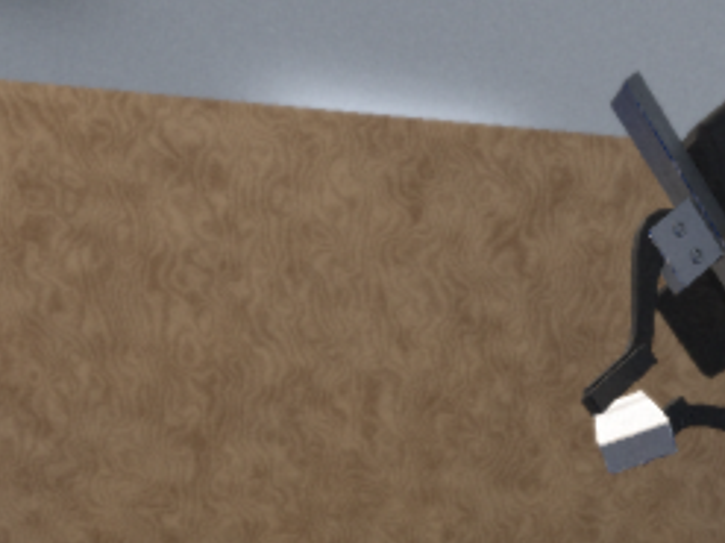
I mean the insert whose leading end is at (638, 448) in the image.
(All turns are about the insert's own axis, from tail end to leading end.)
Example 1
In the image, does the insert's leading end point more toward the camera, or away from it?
toward
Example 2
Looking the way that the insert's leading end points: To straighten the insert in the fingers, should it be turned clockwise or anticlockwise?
clockwise
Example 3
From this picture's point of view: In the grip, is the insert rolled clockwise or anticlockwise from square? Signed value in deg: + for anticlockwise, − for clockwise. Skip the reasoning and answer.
-20
